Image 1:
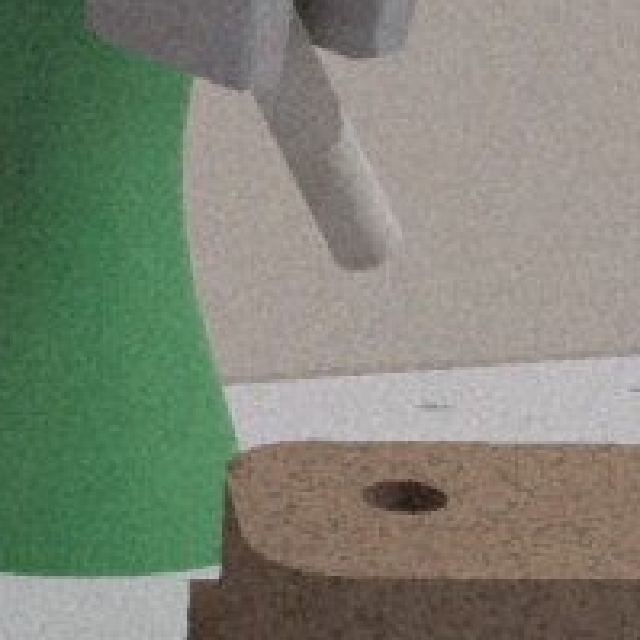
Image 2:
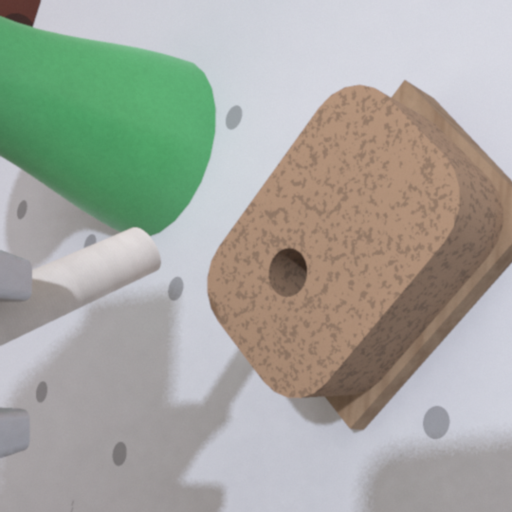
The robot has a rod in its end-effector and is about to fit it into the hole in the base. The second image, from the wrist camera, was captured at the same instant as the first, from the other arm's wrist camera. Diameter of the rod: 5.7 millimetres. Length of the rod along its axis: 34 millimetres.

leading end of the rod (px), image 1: (368, 247)
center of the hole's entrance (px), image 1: (405, 496)
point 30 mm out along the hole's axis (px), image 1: (435, 127)
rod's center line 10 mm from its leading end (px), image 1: (320, 147)
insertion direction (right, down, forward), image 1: [-0.03, 0.93, 0.36]
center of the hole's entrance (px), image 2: (287, 272)
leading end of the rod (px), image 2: (144, 249)
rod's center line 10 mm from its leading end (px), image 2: (68, 283)
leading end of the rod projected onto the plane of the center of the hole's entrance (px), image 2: (255, 267)
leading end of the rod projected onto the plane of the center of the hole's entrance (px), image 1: (352, 473)
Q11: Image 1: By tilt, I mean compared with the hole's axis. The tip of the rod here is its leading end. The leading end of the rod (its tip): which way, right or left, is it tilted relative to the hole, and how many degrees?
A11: Right, 24.7°
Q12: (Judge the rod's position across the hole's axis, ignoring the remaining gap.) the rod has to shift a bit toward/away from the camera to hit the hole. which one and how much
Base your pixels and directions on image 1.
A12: toward, 4.1 mm
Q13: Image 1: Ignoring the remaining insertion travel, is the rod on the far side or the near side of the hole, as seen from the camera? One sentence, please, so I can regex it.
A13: It is on the far side.
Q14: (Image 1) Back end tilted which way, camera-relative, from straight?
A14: Toward the camera.
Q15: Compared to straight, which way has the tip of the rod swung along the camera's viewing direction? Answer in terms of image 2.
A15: Toward the camera
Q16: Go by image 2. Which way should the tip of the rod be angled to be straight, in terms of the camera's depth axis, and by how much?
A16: Away from the camera, 5.8°
